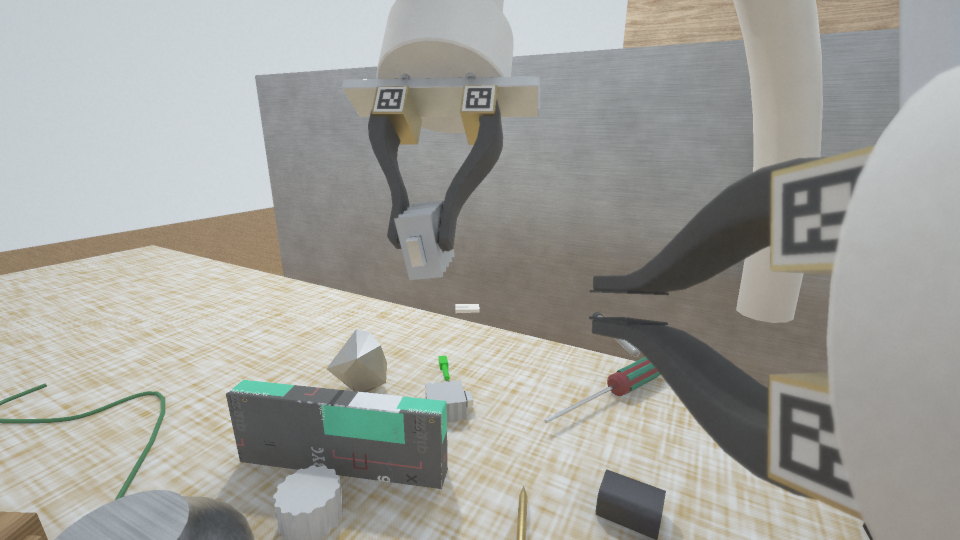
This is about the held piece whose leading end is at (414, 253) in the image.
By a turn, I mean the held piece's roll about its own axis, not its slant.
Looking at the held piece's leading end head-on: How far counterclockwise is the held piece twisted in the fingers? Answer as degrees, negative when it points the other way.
9
